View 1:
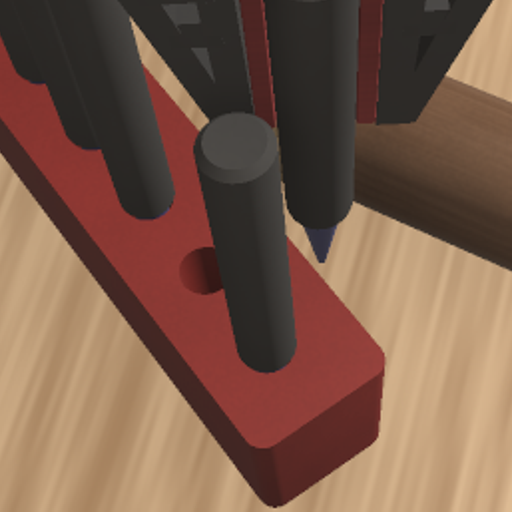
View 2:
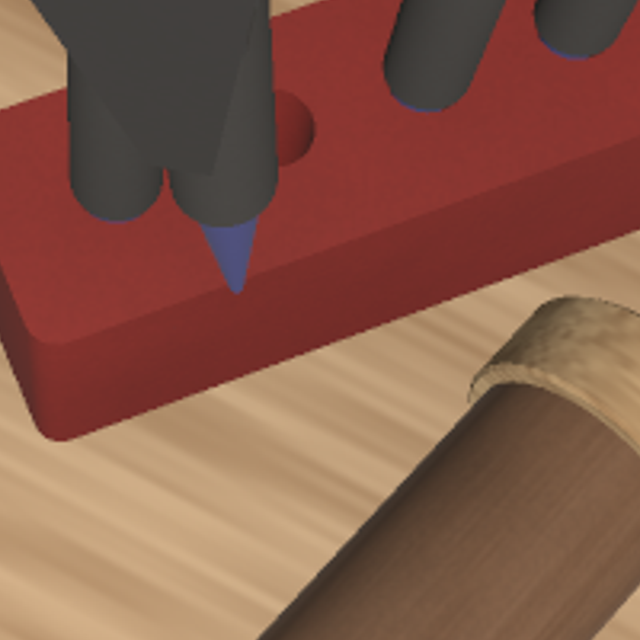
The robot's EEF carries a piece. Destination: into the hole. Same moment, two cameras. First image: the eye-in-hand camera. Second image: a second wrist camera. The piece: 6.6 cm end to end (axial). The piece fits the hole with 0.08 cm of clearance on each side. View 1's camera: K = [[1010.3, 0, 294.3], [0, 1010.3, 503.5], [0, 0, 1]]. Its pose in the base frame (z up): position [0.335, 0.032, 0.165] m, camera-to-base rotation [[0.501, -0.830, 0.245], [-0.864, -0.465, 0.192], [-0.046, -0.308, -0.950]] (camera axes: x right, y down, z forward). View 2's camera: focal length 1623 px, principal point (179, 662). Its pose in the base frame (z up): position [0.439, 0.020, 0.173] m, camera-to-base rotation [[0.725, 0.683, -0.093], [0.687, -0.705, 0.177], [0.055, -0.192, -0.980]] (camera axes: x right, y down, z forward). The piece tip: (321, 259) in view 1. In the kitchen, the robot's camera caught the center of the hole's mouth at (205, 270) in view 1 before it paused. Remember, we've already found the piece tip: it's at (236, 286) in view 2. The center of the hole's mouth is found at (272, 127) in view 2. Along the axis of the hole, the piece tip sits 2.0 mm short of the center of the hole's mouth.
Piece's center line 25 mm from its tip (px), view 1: (318, 179)
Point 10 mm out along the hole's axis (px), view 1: (196, 234)
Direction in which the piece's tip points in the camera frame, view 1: [0.04, 0.17, 0.98]
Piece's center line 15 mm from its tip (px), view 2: (227, 207)
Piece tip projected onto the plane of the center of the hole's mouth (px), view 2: (234, 294)
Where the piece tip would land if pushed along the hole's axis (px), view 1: (321, 266)
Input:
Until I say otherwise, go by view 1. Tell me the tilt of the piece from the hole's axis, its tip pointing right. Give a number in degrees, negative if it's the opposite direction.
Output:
1
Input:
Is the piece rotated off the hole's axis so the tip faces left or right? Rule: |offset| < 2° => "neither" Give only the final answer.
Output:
neither
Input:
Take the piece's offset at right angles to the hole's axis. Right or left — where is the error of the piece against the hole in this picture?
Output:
Right
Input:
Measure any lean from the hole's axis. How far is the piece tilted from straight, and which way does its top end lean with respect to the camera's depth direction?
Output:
8 degrees, top end toward the camera
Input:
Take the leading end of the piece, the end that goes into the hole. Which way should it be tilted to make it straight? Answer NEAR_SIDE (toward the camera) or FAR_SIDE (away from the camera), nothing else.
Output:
NEAR_SIDE
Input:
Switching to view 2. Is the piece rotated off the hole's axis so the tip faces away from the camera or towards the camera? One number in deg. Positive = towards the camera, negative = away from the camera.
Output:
0
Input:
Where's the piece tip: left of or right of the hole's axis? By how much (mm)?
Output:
0.2 mm left
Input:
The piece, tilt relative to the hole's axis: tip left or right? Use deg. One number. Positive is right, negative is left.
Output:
8
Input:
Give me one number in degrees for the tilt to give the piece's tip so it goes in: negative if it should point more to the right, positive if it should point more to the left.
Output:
+8°
